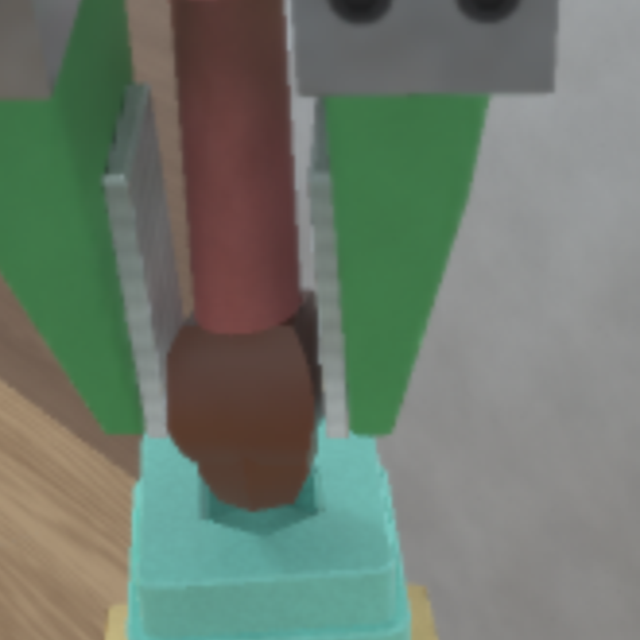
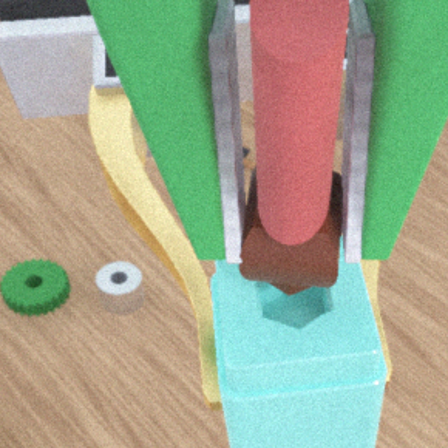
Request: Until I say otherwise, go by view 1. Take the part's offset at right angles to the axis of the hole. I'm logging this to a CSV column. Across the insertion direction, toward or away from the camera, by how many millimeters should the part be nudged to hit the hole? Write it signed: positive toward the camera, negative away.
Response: -3.0
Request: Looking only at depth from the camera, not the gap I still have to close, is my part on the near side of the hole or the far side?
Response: It's on the near side.
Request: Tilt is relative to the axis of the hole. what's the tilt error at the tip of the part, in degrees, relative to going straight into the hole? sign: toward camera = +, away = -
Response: +11.5°
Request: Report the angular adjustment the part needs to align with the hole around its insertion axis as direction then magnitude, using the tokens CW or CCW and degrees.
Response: CCW 12.5
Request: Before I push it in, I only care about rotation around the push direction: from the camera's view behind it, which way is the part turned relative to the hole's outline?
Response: Clockwise
